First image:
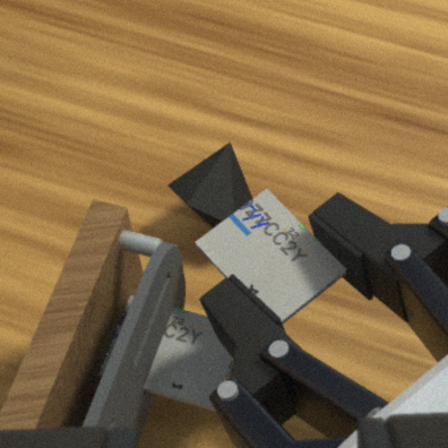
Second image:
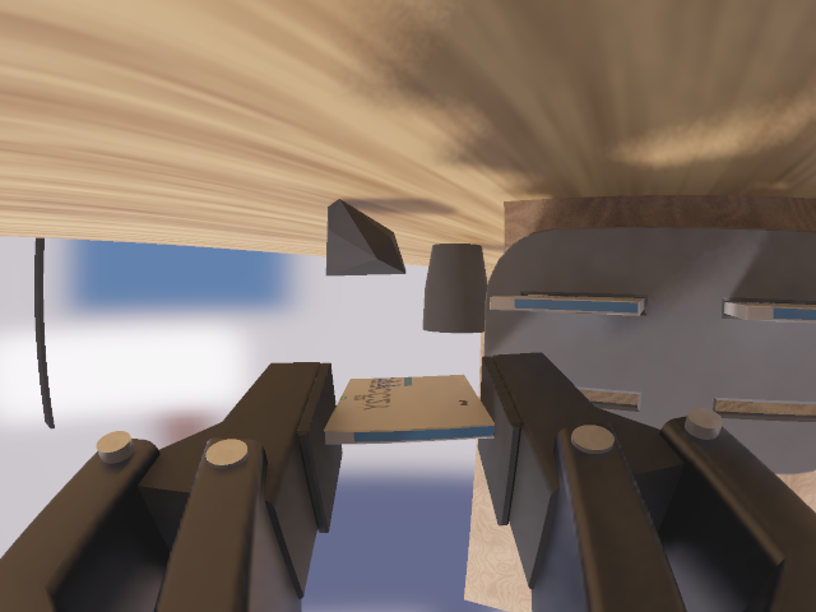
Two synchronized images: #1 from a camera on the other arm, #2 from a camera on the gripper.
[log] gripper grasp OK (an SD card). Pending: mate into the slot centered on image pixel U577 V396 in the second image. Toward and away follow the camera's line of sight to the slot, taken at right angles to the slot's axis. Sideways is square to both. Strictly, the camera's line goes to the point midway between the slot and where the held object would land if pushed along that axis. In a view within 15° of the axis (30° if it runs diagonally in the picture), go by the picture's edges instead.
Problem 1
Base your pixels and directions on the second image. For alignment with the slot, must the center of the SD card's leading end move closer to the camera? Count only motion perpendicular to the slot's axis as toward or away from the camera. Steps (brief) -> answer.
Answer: The second image: leading end at [407, 381], slot at [577, 396]
The first image: leading end at [231, 216], slot at [152, 318]
Let g be the gap along the axis, d the offset away from the second image's camera, and s the offset downward in the second image
s ≈ -19.4 mm
In the second image it looks 20.3 mm out along the axis: 0.29 g + 0.88 d + 0.37 s = 20.3
In the first image it looks 12.6 mm out along the axis: 0.97 g - 0.04 d - 0.23 s = 12.6
Solving: g = 9.5 mm, d = 28.1 mm
Answer: yes

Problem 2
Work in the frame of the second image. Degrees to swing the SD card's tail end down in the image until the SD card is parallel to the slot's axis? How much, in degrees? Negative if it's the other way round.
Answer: -19

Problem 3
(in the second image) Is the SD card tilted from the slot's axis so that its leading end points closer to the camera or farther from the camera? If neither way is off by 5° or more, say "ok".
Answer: farther

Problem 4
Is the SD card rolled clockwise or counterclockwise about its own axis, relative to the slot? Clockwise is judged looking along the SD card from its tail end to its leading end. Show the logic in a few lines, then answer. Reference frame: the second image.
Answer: Across its leading end, its midline runs from [350, 383] to [464, 379]
Matched to the slot, that would run from [350, 381] to [464, 381]
So it's rolled about 3° counterclockwise
Answer: counterclockwise

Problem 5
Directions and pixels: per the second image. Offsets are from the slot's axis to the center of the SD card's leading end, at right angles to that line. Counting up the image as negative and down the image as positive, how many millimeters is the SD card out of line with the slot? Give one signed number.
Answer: -19.4 mm
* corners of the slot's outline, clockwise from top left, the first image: [168, 273], [169, 278], [136, 364], [134, 360]
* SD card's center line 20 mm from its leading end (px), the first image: [280, 268]
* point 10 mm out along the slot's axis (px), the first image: [190, 329]
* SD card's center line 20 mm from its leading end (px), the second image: [408, 410]
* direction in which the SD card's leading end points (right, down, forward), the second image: [-0.01, -0.07, 1.00]
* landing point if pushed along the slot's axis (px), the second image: [430, 374]
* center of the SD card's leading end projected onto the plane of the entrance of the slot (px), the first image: [196, 207]

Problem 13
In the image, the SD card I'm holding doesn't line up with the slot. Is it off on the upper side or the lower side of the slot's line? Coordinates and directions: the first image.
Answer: upper

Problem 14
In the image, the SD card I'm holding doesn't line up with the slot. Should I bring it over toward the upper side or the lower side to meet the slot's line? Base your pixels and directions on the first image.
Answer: lower

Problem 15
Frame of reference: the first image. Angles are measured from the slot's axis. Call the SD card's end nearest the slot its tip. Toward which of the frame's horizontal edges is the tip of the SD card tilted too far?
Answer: Toward the top edge

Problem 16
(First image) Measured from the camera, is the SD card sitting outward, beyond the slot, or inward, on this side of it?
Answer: Outward
